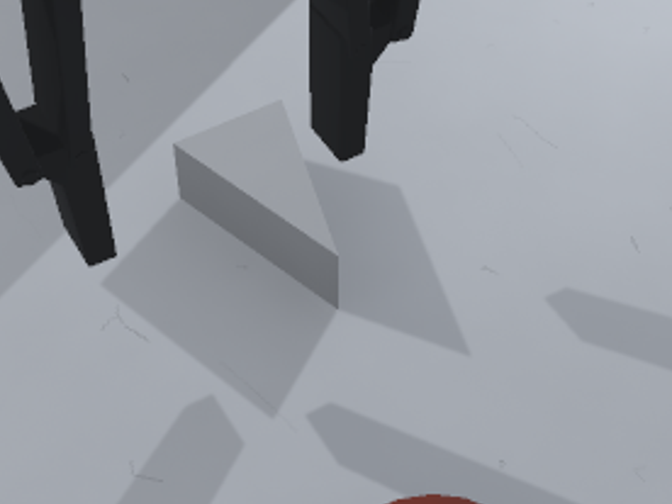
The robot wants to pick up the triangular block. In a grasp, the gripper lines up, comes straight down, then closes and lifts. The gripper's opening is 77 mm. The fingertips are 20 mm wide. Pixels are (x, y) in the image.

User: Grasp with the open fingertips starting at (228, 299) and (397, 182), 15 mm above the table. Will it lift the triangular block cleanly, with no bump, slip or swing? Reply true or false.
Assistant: true
